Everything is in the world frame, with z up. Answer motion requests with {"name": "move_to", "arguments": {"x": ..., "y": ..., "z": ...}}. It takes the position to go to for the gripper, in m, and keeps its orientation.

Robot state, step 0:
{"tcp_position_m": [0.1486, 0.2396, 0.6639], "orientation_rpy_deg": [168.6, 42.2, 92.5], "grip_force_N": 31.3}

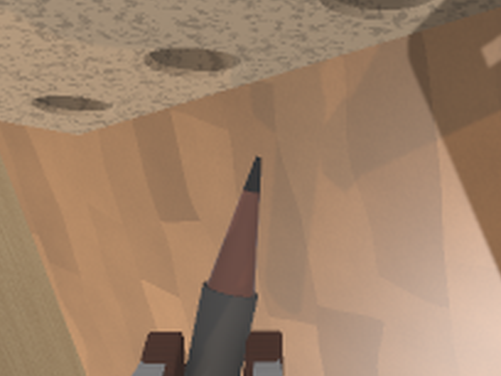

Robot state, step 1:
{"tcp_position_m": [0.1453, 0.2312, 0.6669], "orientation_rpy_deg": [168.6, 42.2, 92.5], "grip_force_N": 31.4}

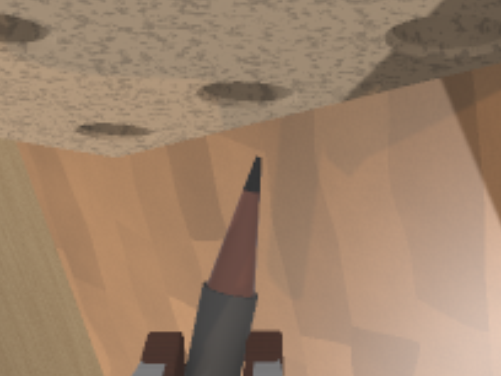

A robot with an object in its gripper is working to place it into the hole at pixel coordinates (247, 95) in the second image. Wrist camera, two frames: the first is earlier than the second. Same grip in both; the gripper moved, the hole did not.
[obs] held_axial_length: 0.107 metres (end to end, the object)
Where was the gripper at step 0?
[0.1486, 0.2396, 0.6639]
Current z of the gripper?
0.6669 m
